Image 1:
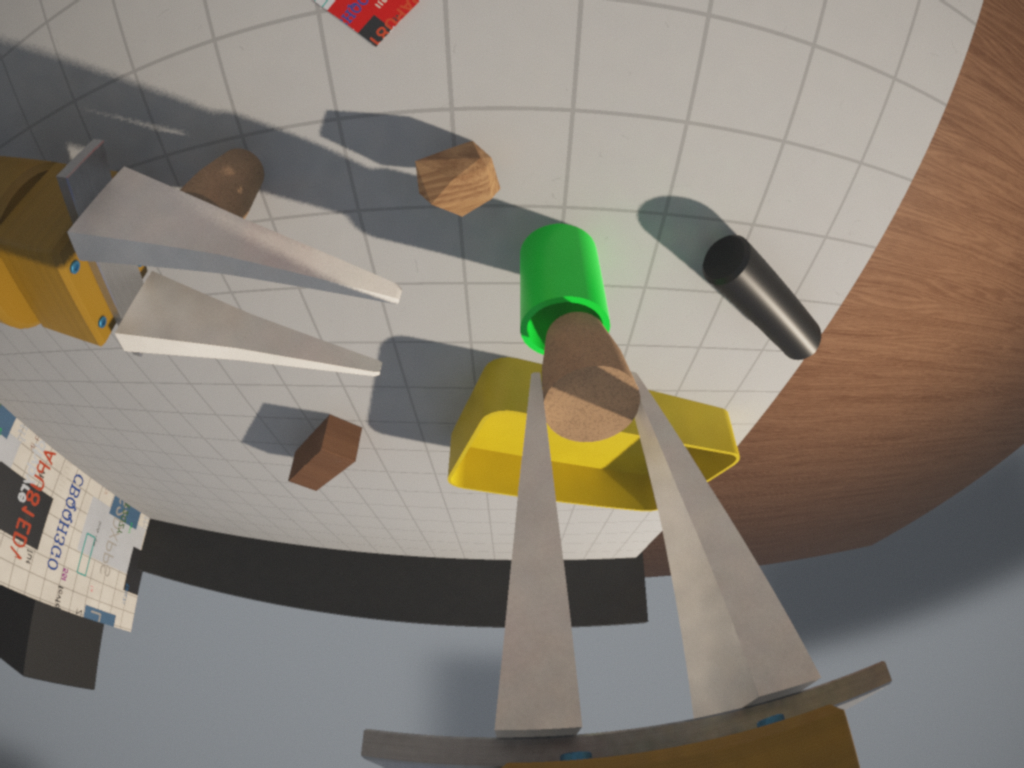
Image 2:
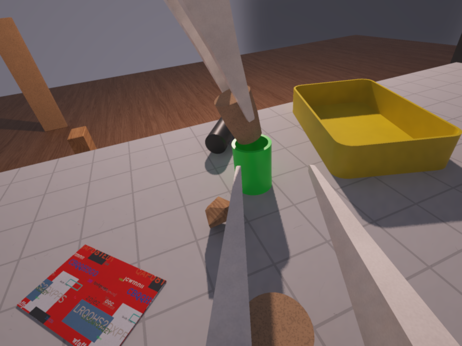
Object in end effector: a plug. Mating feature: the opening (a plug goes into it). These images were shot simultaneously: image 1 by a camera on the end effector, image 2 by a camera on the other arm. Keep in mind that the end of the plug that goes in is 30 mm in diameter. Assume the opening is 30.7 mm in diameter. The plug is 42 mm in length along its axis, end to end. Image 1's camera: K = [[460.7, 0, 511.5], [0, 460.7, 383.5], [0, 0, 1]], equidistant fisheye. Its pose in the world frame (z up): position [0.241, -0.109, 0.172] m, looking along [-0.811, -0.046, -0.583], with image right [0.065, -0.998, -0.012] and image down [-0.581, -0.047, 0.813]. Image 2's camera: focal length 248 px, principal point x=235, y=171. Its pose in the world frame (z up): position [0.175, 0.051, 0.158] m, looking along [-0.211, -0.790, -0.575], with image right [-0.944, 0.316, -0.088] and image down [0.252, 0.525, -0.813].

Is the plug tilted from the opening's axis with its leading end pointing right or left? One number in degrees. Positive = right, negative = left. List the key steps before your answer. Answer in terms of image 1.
Leading end at x=576, y=338
30 mm back along its center line: x=587, y=384
If it were straight, that would be at x=582, y=402
The difference has a component of 6.1 px right
At about 2.86 px/mm, that's 6.1 / 2.86 = 2.1 mm
Its back end leans asin(2.1 / 30) = 4° that way, so its leading end points left
Answer: -4
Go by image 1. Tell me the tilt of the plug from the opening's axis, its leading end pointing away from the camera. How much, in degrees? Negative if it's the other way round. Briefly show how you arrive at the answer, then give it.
If it were straight, the plug would be seen about 49° from end-on
It's seen about 32° from end-on
Its back end leans 49 - 32 = 17° closer to the camera, so its leading end points farther from the camera
Answer: 17
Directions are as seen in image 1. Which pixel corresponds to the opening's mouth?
x=565, y=329
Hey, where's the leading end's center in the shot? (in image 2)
x=249, y=136
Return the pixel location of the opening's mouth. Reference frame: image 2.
x=251, y=142
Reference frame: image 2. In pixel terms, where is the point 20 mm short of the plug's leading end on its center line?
x=241, y=117
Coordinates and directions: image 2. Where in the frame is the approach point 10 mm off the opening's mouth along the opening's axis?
x=250, y=132
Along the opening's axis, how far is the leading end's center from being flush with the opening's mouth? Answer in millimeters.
4.8 mm
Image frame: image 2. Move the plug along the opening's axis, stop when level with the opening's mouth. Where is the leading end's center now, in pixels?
x=249, y=140
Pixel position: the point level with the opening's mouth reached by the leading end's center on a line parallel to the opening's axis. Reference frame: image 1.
x=575, y=329
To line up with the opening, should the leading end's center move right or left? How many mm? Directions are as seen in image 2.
1.7 mm right
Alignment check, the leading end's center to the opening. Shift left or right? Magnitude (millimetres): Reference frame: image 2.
1.7 mm right
